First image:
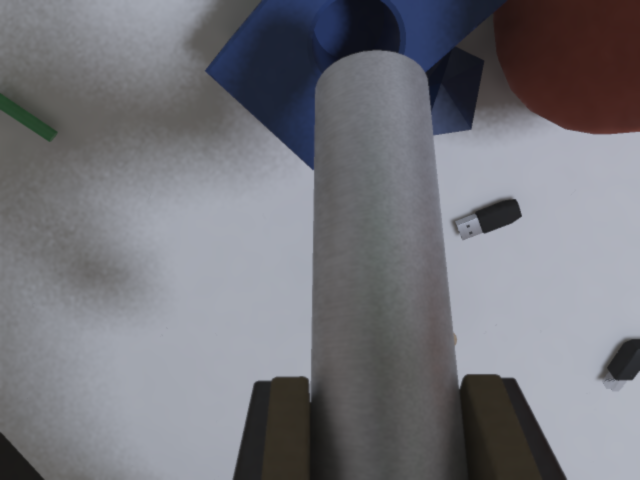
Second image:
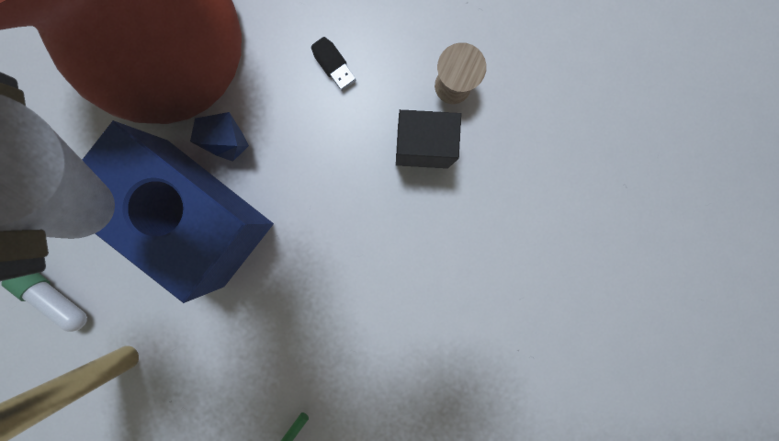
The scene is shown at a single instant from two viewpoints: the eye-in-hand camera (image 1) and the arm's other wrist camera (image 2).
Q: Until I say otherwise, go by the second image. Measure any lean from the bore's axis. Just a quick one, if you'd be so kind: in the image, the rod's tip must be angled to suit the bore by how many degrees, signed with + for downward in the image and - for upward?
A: -5.0°
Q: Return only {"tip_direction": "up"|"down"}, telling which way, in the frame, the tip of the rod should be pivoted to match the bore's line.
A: {"tip_direction": "up"}
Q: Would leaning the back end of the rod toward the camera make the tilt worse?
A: Yes
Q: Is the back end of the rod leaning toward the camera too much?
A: Yes
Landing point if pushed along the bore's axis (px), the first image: (355,46)
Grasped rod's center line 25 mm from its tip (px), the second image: (56,197)
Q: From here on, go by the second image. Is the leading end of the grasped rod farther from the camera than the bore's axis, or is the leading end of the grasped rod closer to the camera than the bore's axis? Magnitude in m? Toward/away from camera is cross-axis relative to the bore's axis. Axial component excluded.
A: 0.0002 m closer
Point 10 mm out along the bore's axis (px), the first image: (358,53)
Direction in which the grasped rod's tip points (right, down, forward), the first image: [0.01, -0.94, 0.35]
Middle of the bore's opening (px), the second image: (153,208)
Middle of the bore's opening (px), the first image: (356,45)
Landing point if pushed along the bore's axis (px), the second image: (153,208)
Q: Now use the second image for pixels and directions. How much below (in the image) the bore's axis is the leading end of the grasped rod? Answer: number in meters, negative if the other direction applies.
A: 0.0001
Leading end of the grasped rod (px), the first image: (370,93)
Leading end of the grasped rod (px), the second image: (72,205)
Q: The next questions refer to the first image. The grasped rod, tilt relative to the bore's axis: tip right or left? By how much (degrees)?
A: 0.7 deg right
